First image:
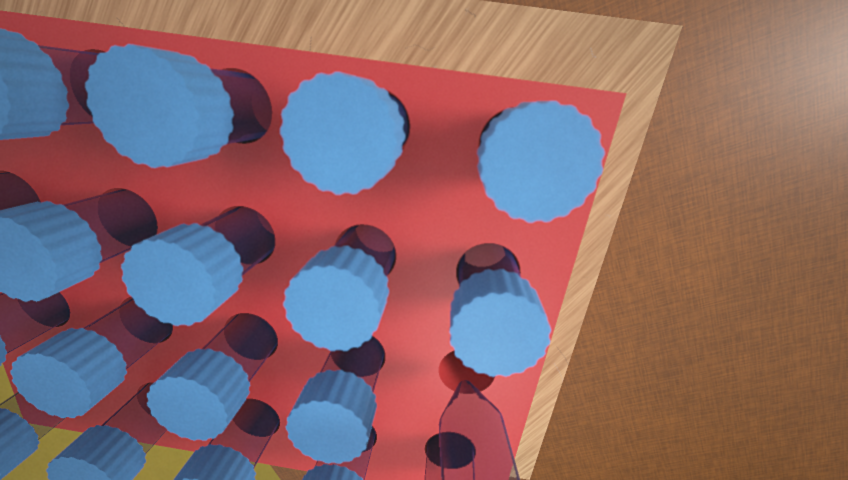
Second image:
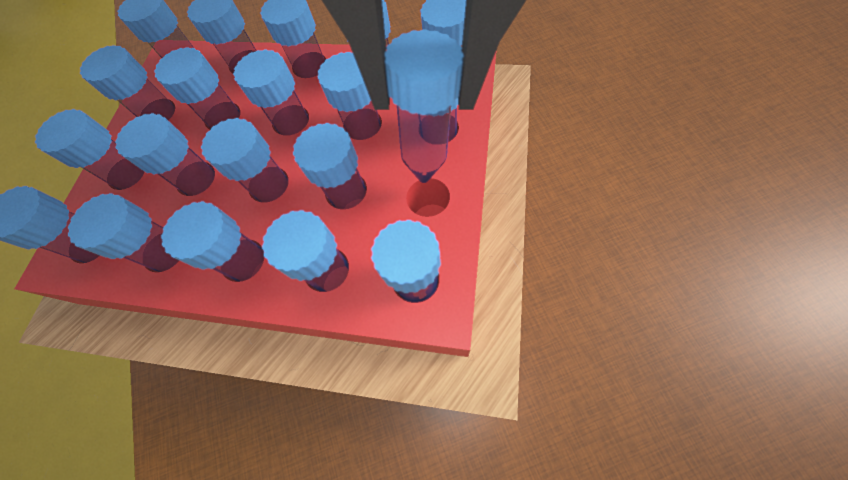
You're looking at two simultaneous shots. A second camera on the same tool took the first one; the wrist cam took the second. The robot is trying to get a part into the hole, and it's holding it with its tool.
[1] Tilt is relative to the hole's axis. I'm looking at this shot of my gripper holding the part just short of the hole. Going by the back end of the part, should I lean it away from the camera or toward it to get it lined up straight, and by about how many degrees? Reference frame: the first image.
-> Away from the camera, 4°
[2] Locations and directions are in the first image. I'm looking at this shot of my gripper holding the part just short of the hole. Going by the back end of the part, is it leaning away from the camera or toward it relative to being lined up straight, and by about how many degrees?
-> Toward the camera, 4°
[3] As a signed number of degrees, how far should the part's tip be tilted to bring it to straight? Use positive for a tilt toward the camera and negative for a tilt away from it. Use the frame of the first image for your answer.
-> +4°
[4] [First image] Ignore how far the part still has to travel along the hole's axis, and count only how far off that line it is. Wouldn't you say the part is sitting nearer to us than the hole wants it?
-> Yes
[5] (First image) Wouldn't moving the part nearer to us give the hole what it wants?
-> No
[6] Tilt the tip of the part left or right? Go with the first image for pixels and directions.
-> Right
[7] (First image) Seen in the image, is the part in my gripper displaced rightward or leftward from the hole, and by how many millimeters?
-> Leftward, 1 mm
